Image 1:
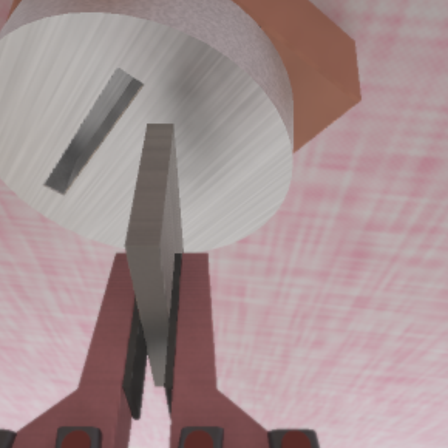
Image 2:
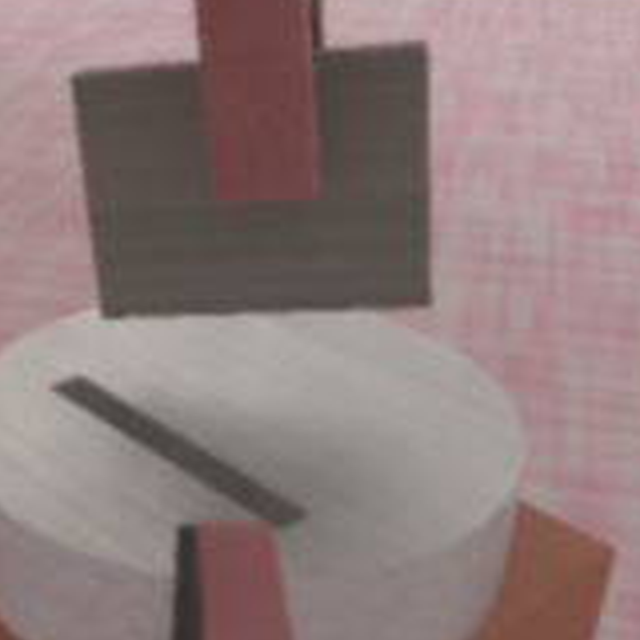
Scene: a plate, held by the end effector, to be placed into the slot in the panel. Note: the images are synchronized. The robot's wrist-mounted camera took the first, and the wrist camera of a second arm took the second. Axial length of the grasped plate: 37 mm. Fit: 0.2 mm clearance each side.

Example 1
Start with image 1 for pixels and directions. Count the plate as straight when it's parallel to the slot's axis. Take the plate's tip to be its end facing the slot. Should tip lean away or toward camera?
toward

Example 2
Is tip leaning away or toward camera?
away

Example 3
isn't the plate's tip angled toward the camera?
no

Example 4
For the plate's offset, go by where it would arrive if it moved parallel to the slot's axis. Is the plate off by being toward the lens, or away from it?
Away from the lens, 1.0 mm.

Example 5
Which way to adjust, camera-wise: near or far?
Near.

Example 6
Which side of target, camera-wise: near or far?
Far.

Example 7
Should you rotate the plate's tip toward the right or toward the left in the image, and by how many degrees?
Toward the right, 3°

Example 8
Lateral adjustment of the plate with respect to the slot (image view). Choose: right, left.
Left

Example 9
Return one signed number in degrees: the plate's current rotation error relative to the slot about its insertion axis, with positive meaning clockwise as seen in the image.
-36

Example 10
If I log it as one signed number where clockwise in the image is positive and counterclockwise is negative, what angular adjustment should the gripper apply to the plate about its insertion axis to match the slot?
36°

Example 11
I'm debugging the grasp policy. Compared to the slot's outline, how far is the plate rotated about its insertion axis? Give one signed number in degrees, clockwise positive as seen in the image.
-36°
